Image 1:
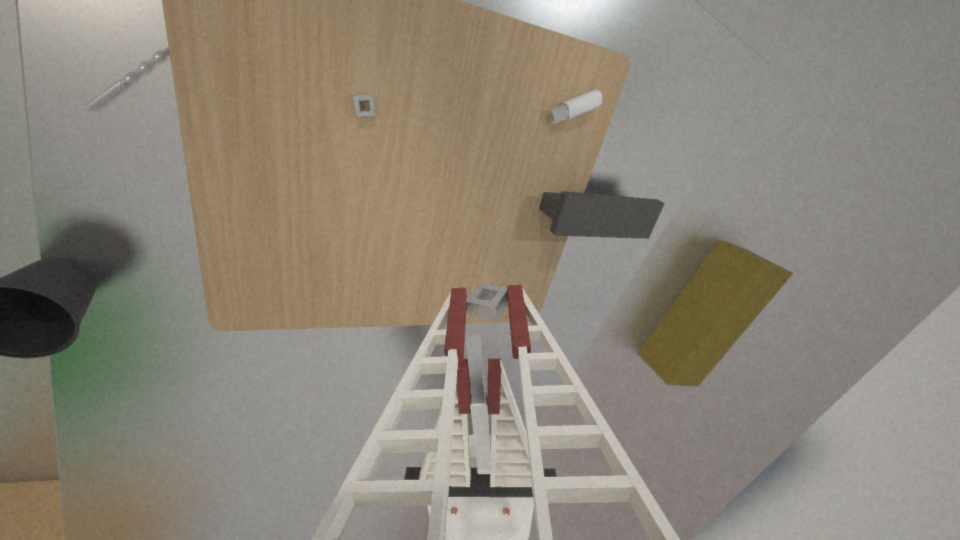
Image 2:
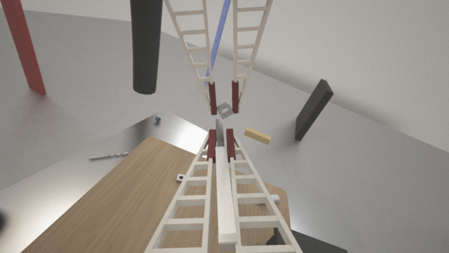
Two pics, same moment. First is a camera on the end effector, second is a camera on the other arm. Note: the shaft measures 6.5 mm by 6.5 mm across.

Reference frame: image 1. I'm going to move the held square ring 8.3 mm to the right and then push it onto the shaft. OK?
No. That move goes the wrong way. Tilt the held square ring's tail end 4° to the right and 3° nearer to the camera, pivoting on its leading end. Roll it 25° anticlockwise, as seen from its tail end. Shift the held square ring 8.3 mm to the left. Then push it straight on.
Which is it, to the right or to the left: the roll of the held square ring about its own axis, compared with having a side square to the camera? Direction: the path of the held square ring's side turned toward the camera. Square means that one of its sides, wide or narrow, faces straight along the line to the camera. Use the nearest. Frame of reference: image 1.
Left
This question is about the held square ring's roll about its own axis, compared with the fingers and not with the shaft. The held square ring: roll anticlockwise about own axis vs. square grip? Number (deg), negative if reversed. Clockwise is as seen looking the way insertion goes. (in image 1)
-25
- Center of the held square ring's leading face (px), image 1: (488, 308)
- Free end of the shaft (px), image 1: (473, 340)
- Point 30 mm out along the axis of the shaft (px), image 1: (468, 290)
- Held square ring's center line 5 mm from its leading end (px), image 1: (487, 299)
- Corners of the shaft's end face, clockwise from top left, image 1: (466, 335), (480, 335), (480, 345), (466, 345)
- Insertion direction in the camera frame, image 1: [0.06, 0.83, 0.56]
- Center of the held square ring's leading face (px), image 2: (225, 111)
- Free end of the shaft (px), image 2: (218, 121)
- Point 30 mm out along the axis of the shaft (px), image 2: (217, 107)
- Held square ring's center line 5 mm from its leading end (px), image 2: (224, 109)
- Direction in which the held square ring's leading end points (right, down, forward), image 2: [0.13, 0.53, -0.84]
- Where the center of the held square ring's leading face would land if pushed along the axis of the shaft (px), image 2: (226, 121)
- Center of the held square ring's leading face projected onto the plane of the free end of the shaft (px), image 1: (490, 339)
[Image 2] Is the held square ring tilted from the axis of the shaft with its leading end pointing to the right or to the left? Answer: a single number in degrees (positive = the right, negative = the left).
+4
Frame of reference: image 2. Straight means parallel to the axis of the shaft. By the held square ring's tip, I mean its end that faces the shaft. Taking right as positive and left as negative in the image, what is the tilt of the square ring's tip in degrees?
4°
